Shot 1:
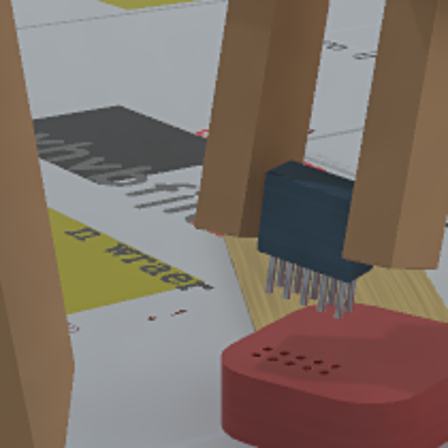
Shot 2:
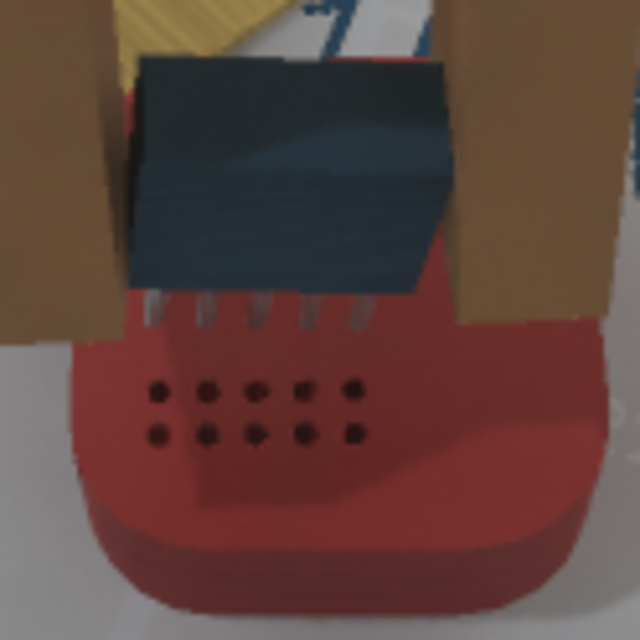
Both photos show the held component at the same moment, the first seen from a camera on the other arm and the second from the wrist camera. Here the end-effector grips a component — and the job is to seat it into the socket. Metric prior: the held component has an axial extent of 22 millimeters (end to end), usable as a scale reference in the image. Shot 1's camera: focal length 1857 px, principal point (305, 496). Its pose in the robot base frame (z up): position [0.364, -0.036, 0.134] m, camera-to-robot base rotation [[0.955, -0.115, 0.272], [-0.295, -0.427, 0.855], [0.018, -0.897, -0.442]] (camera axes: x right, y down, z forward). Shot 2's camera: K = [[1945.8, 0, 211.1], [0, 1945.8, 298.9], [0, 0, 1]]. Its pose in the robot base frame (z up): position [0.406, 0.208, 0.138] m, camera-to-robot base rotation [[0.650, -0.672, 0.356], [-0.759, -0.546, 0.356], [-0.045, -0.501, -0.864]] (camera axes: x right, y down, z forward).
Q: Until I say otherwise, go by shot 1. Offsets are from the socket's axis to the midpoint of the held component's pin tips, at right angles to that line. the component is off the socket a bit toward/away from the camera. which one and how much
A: away, 3.0 mm

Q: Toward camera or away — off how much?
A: 3.0 mm away from the camera.

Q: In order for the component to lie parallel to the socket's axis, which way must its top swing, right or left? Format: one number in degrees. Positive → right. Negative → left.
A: -6

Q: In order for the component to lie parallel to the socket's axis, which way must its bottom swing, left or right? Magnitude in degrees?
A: Right, 6°

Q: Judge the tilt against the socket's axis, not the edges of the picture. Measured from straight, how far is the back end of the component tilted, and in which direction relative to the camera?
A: 5°, toward the camera

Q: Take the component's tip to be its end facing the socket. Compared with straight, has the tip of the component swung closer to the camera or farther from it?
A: farther
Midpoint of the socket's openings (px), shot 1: (295, 360)
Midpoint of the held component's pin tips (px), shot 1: (308, 301)
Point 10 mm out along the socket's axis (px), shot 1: (296, 306)
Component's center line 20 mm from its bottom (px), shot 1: (323, 193)
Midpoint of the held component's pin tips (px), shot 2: (255, 298)
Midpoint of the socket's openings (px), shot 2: (255, 411)
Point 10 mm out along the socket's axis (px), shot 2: (252, 345)
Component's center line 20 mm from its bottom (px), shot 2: (291, 134)
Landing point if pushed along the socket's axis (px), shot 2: (258, 366)
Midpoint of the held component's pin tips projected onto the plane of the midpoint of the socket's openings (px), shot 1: (307, 354)

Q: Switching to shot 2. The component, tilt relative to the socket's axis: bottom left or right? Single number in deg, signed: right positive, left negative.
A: -8
